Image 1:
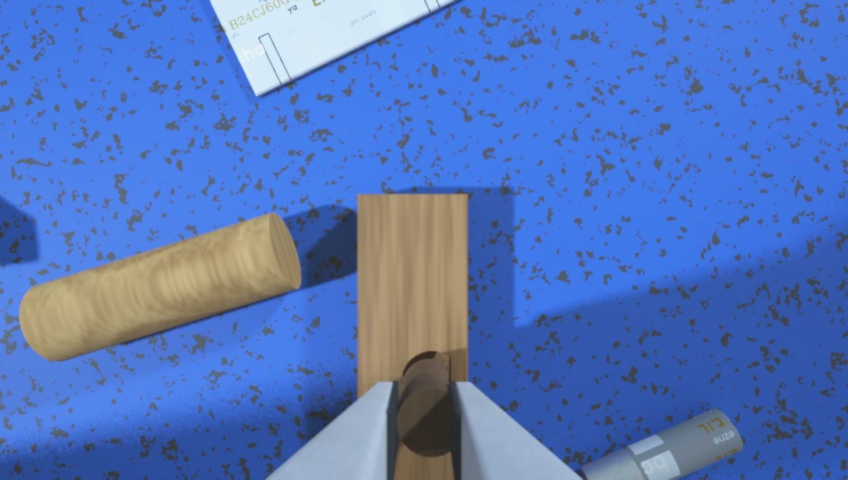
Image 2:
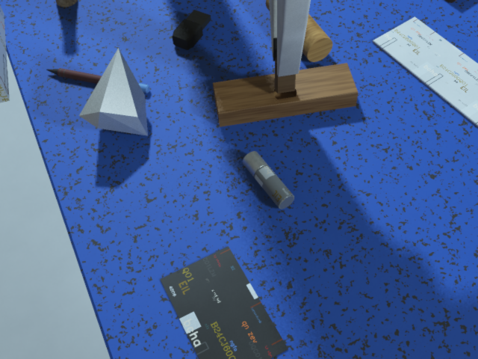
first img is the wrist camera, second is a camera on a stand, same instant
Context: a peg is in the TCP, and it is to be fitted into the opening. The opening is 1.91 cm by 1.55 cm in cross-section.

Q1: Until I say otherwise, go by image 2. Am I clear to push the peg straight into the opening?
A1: Yes. It's lined up and straight, so guide it straight in.
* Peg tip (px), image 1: [429, 386]
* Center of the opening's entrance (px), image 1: [432, 381]
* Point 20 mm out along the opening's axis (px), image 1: [433, 402]
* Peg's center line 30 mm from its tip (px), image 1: [431, 422]
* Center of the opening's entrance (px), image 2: [285, 92]
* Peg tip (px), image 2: [284, 87]
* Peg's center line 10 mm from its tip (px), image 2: [285, 79]
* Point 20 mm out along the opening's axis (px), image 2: [285, 75]
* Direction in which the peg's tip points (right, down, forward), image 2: [0.04, 0.56, 0.82]
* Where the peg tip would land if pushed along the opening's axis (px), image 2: [284, 92]
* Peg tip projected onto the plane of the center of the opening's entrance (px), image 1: [429, 381]
